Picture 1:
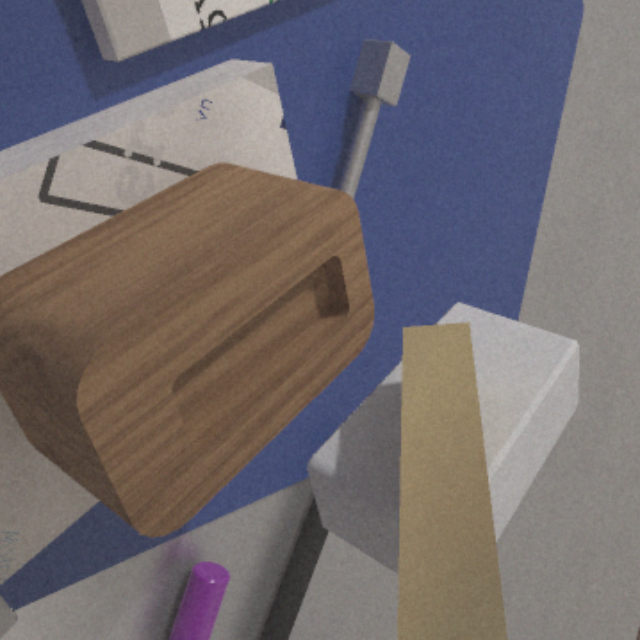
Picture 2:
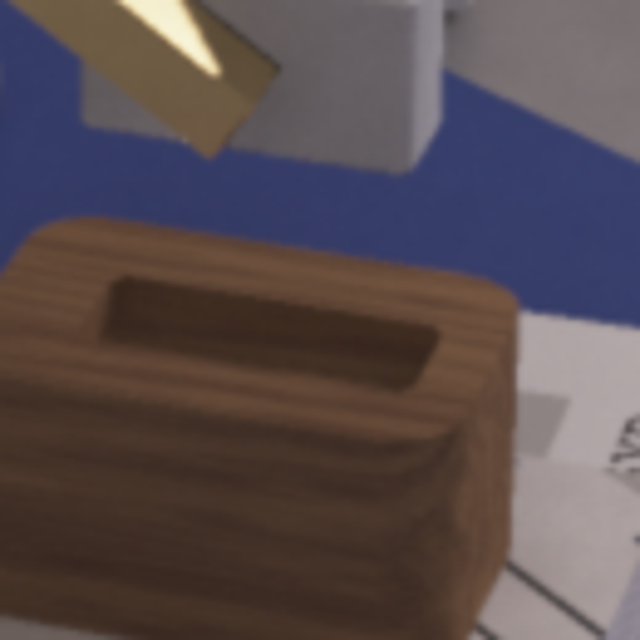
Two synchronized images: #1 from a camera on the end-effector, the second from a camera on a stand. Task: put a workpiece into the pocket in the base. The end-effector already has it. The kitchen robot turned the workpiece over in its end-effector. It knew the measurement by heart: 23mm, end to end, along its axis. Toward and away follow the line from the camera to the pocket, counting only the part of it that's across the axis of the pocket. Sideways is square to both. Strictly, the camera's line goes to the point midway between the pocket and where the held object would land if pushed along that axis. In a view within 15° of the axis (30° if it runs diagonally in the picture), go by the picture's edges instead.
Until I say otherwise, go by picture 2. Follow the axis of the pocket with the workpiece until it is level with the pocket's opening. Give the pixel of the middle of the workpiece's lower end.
(257, 334)
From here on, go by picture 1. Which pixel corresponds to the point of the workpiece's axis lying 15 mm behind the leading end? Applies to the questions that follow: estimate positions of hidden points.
(475, 438)
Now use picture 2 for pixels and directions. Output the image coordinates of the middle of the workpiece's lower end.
(260, 125)
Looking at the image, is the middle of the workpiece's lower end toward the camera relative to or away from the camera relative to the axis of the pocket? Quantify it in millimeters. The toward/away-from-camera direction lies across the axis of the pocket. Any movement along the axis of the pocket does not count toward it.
Toward, 0.4 mm
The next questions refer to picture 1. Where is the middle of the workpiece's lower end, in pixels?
(395, 402)
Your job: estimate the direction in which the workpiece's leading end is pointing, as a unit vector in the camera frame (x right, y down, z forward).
[-0.81, -0.20, 0.55]
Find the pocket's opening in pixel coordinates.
(273, 344)
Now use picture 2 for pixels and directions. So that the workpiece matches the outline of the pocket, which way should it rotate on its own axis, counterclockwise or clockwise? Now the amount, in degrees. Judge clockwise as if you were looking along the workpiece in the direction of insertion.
0 degrees
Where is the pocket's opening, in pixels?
(260, 332)
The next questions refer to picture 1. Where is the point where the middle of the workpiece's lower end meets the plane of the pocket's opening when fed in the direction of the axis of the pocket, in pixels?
(272, 347)
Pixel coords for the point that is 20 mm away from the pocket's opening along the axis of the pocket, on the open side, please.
(354, 380)
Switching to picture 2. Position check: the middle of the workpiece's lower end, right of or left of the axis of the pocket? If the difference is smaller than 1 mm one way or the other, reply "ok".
ok
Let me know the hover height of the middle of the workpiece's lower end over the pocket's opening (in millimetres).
28.9 mm
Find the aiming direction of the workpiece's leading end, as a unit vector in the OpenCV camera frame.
[-0.01, 0.91, 0.41]
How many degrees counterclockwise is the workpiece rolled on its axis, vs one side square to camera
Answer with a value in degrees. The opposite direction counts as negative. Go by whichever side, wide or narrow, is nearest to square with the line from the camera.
-17
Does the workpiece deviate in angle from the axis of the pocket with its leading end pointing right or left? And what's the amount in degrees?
0 degrees
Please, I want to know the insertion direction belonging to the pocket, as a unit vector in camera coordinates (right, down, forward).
[-0.01, 0.91, 0.41]
